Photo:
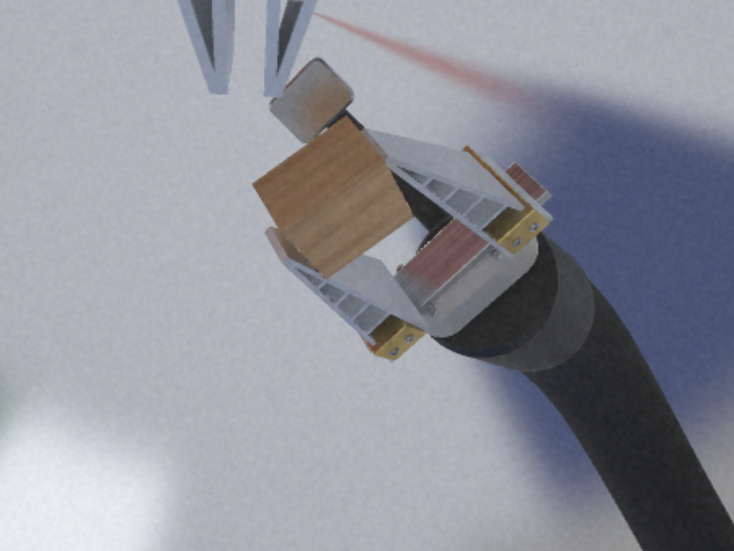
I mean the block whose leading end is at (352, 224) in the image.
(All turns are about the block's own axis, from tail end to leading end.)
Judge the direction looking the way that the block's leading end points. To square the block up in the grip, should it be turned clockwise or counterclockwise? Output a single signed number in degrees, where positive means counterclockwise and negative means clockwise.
-16

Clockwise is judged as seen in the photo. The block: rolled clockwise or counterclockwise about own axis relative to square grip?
clockwise
